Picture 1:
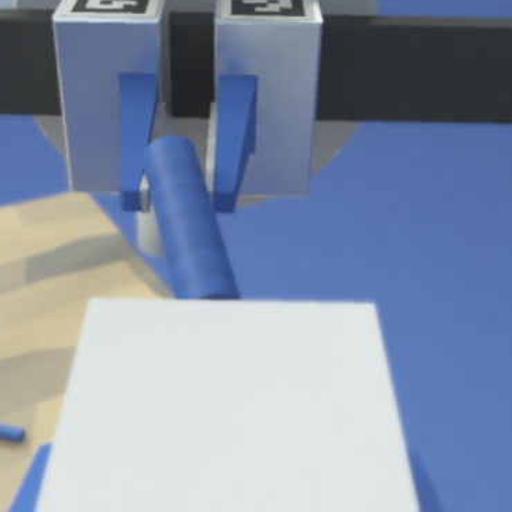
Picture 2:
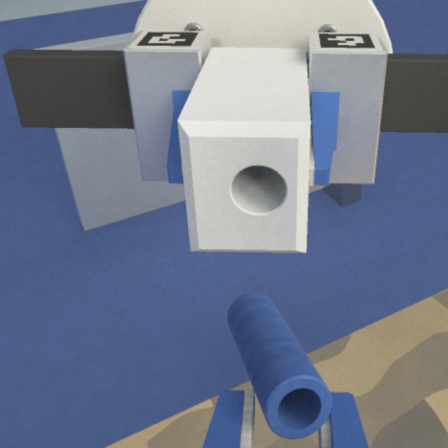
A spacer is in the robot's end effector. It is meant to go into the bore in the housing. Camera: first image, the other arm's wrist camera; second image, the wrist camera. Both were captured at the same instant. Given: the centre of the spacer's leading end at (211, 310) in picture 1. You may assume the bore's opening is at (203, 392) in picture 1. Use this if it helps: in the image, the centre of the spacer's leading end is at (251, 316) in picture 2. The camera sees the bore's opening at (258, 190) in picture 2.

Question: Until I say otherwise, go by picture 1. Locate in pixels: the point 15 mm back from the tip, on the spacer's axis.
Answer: (184, 213)
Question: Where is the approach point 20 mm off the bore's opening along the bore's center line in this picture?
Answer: (211, 257)
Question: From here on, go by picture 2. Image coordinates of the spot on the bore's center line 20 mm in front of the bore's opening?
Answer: (251, 257)
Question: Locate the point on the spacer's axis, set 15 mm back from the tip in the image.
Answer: (275, 362)
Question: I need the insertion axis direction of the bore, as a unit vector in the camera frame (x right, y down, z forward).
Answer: [0.02, -0.52, 0.85]
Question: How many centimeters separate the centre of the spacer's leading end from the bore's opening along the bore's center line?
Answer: 2.2 cm
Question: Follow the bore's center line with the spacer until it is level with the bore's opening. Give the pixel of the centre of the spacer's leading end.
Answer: (259, 234)
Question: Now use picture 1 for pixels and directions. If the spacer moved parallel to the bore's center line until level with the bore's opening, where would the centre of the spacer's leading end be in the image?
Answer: (204, 463)
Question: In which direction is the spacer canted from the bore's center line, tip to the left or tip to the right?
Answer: Right
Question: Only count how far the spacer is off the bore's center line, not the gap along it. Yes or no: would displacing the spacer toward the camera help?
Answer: Yes
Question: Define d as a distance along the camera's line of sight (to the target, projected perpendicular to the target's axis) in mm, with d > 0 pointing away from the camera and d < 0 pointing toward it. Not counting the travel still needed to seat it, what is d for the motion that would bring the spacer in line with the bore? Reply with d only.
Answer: -10
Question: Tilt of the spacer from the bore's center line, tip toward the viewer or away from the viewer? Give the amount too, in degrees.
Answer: 18.8° away
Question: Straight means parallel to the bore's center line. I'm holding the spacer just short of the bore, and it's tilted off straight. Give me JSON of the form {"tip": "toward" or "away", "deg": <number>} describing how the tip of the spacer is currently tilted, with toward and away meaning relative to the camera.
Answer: {"tip": "away", "deg": 18.8}
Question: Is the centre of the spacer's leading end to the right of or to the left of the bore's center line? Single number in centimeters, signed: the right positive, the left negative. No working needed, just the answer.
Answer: 0.0
